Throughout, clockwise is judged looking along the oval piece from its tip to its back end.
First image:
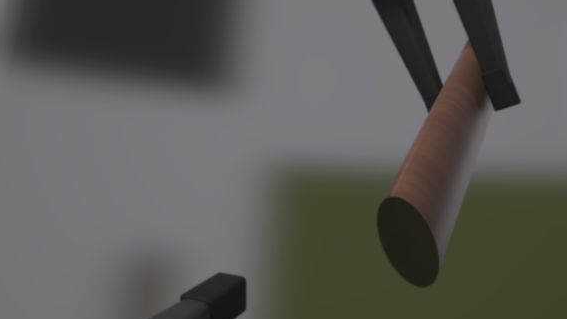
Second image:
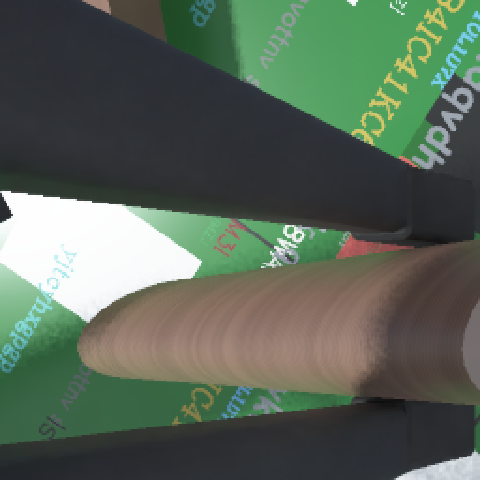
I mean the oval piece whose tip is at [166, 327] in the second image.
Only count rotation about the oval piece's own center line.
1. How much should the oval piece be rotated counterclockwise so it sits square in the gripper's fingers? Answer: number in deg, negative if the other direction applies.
18
